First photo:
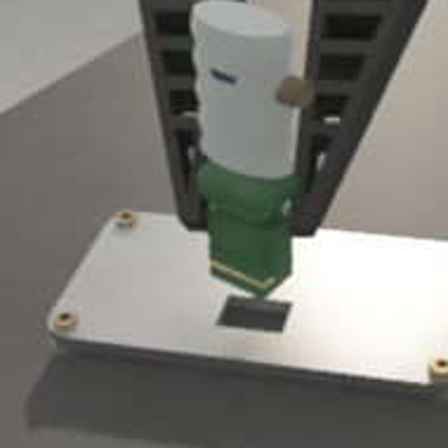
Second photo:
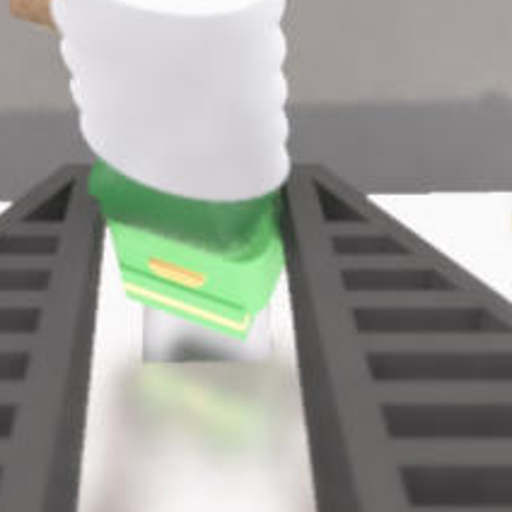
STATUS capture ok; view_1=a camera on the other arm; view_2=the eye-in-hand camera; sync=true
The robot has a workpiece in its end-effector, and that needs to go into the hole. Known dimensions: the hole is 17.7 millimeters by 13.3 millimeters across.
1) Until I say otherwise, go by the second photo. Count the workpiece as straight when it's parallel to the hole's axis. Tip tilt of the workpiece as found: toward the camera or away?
As found, the tip is tilted 3° toward the camera.
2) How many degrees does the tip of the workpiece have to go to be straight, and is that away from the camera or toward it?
3°, away from the camera
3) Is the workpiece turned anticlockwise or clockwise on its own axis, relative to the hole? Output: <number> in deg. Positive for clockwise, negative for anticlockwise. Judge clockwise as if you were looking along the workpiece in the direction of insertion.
23
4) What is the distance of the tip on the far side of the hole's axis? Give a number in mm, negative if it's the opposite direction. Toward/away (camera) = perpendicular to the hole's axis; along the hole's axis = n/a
0
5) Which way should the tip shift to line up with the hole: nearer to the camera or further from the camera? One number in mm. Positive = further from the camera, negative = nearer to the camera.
0
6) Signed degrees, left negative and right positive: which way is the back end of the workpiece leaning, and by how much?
-2°
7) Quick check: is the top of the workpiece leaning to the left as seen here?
Yes.
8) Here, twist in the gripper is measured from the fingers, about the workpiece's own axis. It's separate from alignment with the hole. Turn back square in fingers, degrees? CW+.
-23°
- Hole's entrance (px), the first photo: (254, 313)
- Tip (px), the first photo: (252, 276)
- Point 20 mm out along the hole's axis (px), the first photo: (250, 249)
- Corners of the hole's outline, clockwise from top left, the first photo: (228, 294), (294, 301), (282, 334), (214, 325)
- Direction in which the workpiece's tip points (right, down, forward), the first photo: [0.02, 0.70, 0.71]
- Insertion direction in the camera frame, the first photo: [0.04, 0.74, 0.68]
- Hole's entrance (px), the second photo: (206, 315)
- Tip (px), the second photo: (203, 281)
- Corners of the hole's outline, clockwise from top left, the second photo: (143, 272), (268, 270), (271, 361), (141, 363)
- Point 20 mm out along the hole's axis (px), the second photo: (201, 255)
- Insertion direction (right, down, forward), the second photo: [0.05, 0.55, 0.83]
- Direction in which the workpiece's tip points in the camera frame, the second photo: [0.08, 0.59, 0.80]
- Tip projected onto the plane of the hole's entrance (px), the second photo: (206, 316)
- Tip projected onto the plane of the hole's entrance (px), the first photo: (254, 313)
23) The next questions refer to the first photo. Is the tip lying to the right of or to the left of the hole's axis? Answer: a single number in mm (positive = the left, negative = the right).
0
